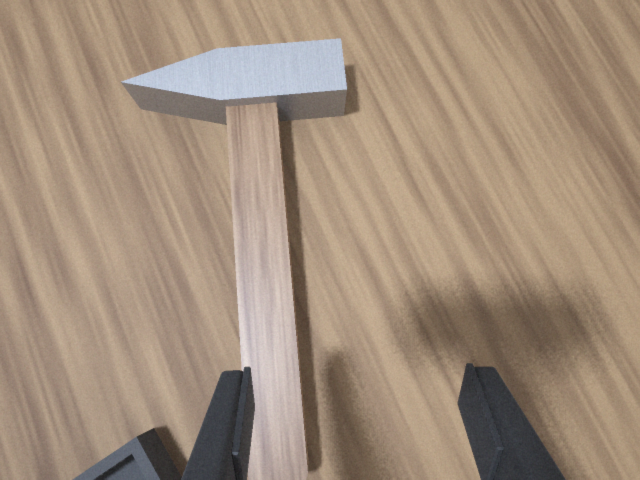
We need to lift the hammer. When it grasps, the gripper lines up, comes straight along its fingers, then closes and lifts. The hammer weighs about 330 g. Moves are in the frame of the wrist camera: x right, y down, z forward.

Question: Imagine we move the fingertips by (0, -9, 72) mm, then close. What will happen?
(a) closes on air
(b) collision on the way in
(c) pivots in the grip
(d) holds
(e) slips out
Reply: b
